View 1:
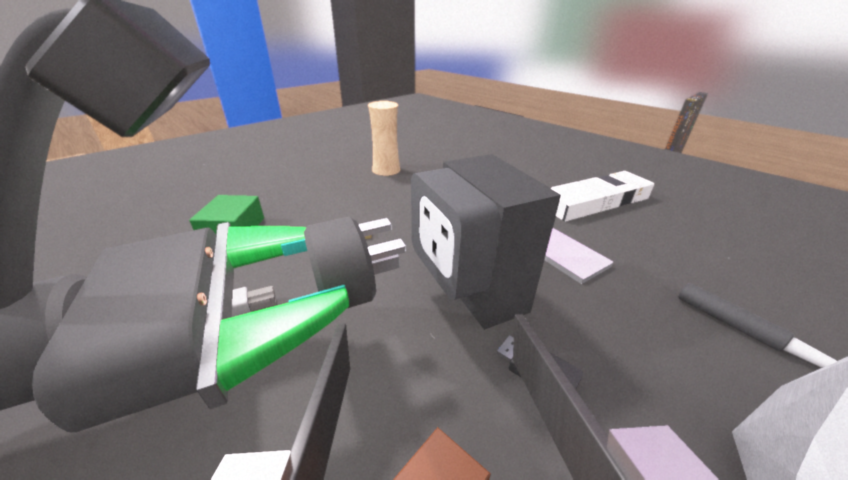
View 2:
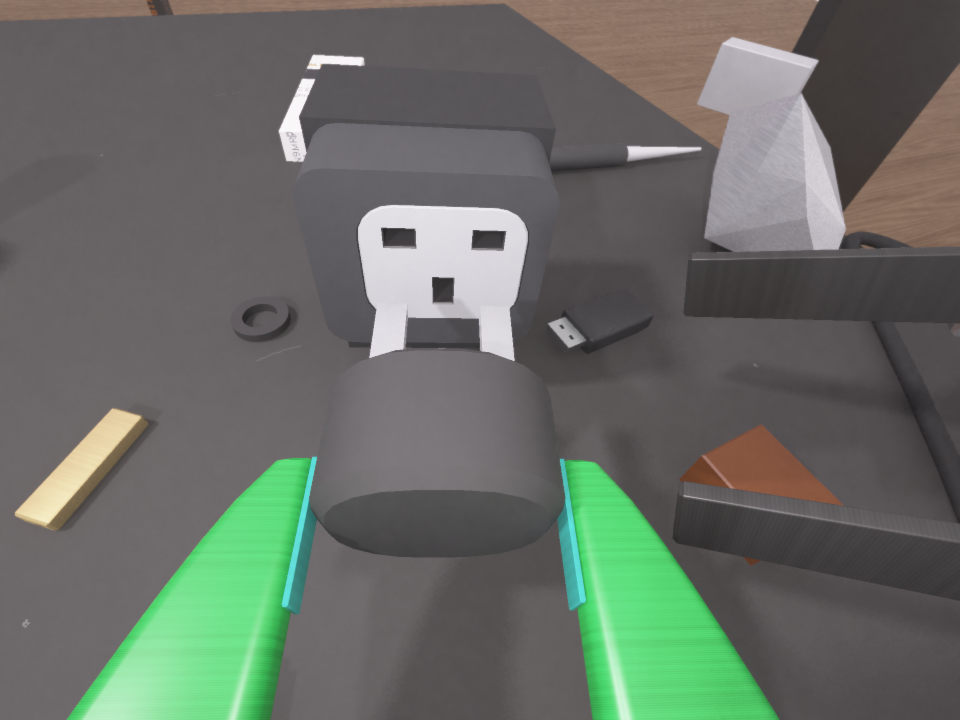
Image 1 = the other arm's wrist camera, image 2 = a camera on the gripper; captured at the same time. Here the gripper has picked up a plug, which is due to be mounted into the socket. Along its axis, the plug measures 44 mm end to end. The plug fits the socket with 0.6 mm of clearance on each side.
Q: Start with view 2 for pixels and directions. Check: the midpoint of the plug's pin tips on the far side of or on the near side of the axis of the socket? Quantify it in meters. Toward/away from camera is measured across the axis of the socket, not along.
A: 0.0022 m to the far side
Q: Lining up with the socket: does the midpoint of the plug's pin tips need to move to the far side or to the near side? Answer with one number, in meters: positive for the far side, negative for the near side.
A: -0.0022
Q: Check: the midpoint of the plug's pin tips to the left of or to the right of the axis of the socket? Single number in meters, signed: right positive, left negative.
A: -0.0003
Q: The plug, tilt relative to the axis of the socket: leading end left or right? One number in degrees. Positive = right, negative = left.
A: 1
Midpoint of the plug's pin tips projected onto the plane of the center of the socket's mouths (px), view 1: (434, 239)
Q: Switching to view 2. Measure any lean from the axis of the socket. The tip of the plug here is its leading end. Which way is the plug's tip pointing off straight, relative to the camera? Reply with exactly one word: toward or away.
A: toward
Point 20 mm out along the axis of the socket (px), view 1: (401, 245)
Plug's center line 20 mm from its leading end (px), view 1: (361, 258)
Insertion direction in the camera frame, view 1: [0.91, -0.22, 0.35]
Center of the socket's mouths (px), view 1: (434, 236)
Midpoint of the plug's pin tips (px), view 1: (397, 248)
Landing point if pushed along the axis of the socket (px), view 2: (442, 276)
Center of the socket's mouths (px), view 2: (443, 269)
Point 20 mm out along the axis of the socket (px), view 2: (444, 325)
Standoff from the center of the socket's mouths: 0.0220 m
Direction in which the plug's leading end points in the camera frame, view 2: [-0.02, -0.79, 0.61]
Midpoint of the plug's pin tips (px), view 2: (443, 337)
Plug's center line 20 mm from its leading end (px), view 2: (441, 410)
